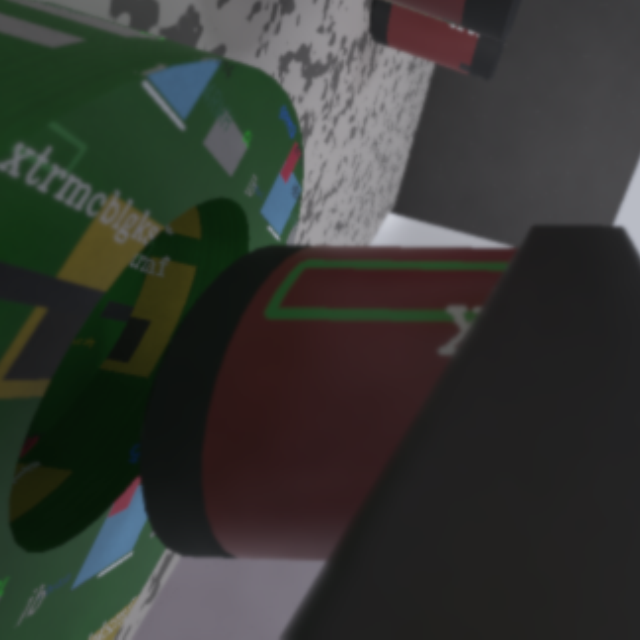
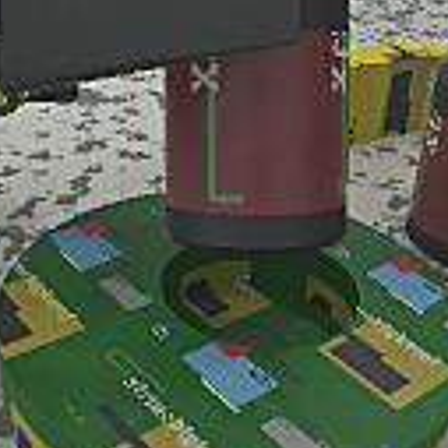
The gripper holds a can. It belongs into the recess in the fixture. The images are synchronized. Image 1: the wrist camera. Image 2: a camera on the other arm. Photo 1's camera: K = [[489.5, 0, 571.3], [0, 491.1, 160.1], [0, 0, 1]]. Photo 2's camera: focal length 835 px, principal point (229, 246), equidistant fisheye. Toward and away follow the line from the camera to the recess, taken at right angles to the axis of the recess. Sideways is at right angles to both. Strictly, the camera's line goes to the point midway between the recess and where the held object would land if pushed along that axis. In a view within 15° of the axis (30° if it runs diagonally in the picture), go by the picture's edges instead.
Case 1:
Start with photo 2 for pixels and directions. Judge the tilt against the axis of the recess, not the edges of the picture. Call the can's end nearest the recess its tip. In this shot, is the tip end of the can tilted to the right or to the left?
It's tilted to the right.
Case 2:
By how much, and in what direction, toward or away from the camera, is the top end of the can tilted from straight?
20° away from the camera
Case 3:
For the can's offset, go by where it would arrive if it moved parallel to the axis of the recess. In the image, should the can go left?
No
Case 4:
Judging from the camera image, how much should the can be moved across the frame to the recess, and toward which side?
3 mm toward the right
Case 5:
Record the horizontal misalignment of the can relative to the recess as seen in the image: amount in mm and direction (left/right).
3 mm left
